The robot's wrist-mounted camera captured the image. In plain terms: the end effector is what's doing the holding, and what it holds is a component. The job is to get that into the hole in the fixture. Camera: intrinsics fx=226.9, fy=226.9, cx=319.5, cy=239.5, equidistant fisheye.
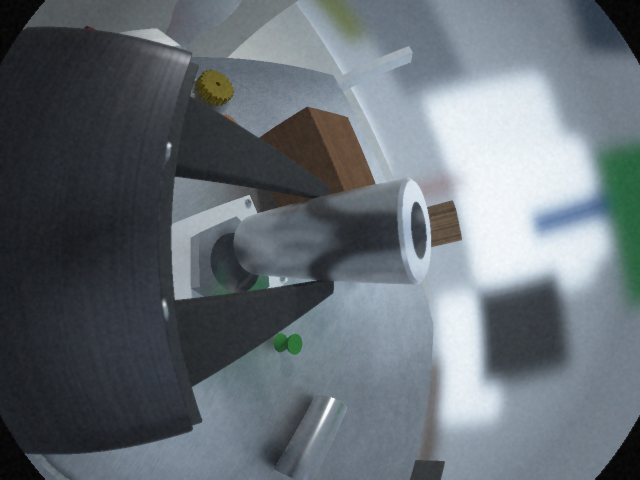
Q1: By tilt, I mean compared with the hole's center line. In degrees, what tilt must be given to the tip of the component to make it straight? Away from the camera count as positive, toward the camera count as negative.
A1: -9°
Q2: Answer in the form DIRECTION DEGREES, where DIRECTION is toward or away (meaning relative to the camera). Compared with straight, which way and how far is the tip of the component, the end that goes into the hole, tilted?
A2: away 9
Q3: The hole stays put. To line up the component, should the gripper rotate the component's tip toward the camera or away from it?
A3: Rotate the tip 9° toward the camera.
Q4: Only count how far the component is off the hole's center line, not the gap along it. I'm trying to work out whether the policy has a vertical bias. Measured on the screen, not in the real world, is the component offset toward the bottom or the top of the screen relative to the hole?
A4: Top
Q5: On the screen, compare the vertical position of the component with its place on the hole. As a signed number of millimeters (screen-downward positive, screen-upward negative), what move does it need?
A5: +6.8 mm
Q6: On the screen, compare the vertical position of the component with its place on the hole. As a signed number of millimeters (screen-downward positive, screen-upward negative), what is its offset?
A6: -6.8 mm
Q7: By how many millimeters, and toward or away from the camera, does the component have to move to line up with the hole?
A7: 11.6 mm toward the camera.
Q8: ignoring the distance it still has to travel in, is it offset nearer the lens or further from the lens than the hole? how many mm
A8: further from the lens, 11.6 mm
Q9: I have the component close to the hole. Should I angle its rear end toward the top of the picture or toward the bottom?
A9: Top
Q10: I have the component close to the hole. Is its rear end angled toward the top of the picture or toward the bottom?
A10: Bottom
